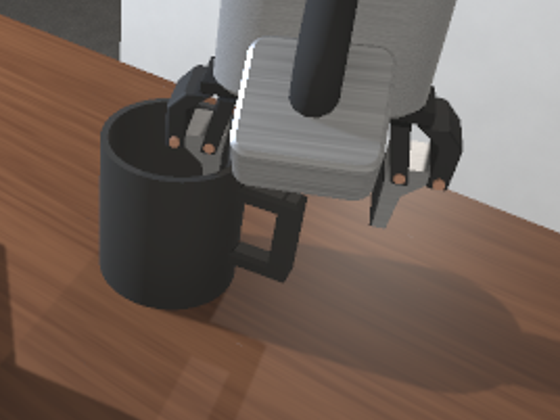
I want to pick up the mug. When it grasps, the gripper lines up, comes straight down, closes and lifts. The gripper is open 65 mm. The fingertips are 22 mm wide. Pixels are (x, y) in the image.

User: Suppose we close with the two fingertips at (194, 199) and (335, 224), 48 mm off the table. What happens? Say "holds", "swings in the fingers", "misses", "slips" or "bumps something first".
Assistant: holds
